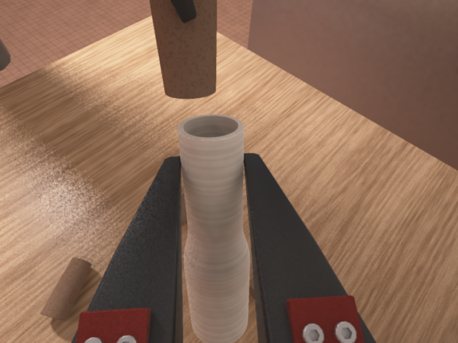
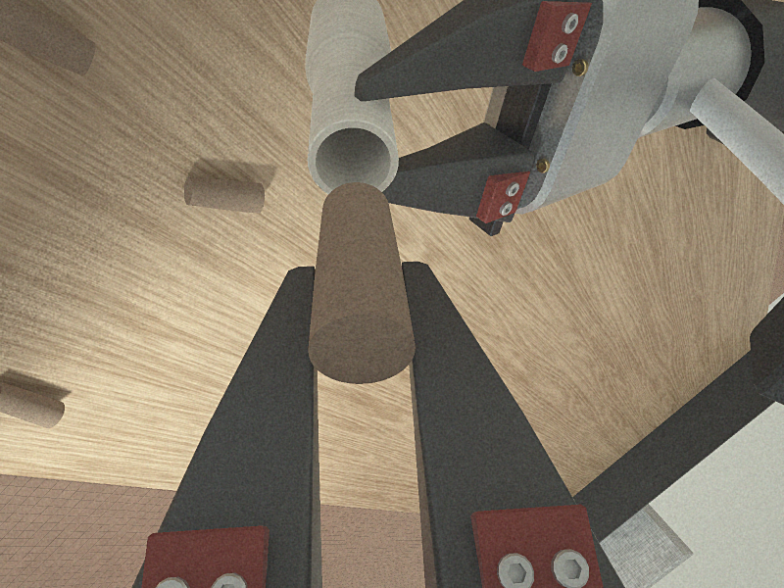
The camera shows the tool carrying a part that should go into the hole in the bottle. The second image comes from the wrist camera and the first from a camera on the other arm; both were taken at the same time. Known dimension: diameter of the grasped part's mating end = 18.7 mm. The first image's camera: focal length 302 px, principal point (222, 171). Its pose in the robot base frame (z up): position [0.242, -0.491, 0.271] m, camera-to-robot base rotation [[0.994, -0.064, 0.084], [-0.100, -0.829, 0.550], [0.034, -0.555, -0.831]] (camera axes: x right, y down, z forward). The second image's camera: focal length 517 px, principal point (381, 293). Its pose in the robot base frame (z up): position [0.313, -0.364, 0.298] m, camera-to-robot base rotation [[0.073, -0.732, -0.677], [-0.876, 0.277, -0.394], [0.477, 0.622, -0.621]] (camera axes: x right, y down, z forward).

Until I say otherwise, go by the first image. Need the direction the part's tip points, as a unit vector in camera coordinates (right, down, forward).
[0.02, 0.85, 0.52]
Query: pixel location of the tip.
(190, 91)
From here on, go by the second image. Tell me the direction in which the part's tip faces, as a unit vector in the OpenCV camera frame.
[-0.06, -0.69, 0.72]
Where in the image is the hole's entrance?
(353, 163)
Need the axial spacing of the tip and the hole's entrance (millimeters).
13
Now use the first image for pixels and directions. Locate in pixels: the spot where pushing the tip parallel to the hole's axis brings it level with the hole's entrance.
(193, 127)
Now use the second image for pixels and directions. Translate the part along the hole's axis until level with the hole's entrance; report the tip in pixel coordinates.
(355, 183)
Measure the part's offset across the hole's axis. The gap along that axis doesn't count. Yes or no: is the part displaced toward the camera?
No
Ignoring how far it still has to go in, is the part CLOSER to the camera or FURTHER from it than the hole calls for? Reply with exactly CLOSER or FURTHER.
FURTHER
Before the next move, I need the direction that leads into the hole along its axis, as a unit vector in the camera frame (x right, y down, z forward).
[-0.06, -0.69, 0.72]
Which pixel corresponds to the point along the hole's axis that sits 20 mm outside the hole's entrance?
(355, 207)
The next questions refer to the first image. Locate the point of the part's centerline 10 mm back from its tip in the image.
(188, 59)
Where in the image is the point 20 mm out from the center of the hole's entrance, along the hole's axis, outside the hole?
(208, 67)
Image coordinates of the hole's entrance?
(210, 125)
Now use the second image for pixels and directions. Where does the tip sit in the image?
(356, 211)
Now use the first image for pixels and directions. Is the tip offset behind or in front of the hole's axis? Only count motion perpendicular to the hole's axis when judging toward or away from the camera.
in front
